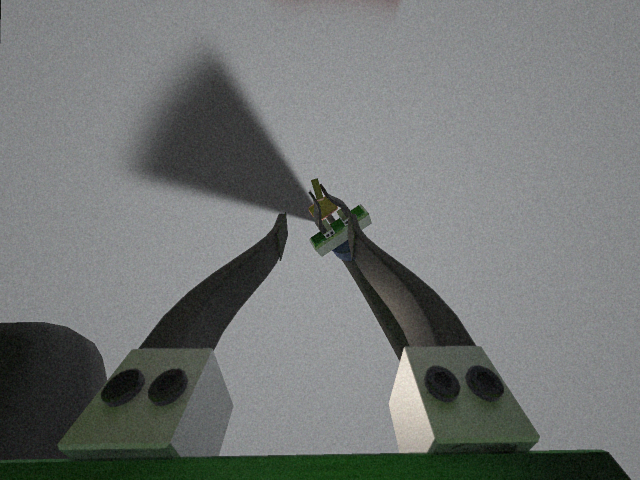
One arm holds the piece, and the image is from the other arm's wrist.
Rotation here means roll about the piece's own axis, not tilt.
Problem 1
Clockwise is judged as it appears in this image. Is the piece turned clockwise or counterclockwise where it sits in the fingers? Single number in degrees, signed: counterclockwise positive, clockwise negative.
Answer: -17.2

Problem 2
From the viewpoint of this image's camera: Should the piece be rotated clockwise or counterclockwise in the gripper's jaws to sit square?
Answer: counterclockwise

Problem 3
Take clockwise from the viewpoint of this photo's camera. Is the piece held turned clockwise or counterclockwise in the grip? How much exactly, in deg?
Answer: 17.2° clockwise

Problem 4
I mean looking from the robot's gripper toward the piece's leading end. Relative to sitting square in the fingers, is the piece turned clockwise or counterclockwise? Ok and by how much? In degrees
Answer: 17.2° counterclockwise
